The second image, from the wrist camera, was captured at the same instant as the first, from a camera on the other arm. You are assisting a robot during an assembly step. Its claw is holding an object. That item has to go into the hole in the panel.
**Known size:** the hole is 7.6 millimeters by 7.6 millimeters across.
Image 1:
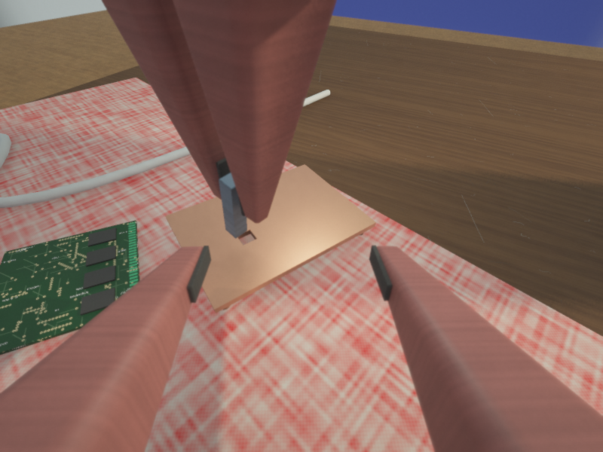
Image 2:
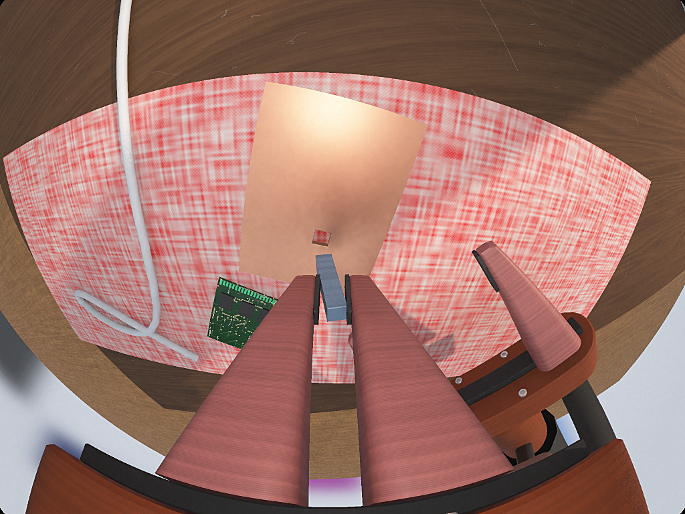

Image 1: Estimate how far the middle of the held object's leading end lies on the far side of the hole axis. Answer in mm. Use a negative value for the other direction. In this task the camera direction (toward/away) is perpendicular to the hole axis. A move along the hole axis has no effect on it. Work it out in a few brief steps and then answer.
Image 1: tip at [236, 230], hole at [246, 237]
Image 2: tip at [323, 260], hole at [321, 238]
Let g be the gap along the axis, d the offset away from image 1's camera, and s the offset to the right in image 1
s ≈ -4.3 mm
In image 1 it looks 4.0 mm out along the axis: 0.69 g + 0.73 d + 0.01 s = 4.0
In image 2 it looks 9.9 mm out along the axis: 0.48 g - 0.42 d - 0.77 s = 9.9
Solving: g = 10.2 mm, d = -4.1 mm
Answer: -4.1

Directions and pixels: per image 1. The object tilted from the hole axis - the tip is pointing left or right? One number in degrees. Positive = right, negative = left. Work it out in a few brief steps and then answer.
Tip at [236, 230]
30 mm back along its center line: [232, 186]
If it were straight, that would be at [226, 178]
The difference has a component of 5.1 px right
At about 2.56 px/mm, that's 5.1 / 2.56 = 2.0 mm
Its tail end leans asin(2.0 / 30) = 4° that way, so its tip points left
Answer: -4

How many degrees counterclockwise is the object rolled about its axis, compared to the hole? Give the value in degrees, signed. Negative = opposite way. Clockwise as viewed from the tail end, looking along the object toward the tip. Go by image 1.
14

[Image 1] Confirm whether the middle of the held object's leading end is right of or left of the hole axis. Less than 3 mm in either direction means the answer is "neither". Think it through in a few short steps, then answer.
Tip at [236, 230], hole at [246, 237]
Gap along the axis ≈ 10.2 mm
Pushed straight in, it lands at [239, 244]
Its miss has a component of 8.6 px left
Scale that way ≈ 2.01 px/mm
Offset = 8.6 / 2.01 = 4.3 mm
Answer: Left

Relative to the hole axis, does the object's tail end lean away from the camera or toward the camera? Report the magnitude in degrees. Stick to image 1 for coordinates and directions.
9° toward

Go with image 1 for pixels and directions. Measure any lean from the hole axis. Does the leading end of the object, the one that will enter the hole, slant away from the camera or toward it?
away
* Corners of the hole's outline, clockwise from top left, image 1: [236, 235], [249, 229], [256, 238], [243, 244]
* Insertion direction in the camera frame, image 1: [-0.02, 0.71, 0.71]
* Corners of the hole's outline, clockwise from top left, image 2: [315, 229], [331, 233], [327, 247], [312, 243]
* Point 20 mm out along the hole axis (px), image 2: [320, 262]
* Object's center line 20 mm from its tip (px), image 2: [330, 289]
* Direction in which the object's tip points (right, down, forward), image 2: [-0.20, -0.56, 0.80]
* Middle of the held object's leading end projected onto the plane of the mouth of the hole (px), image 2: [324, 249]

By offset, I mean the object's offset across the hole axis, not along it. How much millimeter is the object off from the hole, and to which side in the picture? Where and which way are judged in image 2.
1.5 mm to the right

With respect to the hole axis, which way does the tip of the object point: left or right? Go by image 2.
Left

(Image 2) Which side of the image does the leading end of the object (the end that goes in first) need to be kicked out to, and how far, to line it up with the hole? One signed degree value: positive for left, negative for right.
-10°
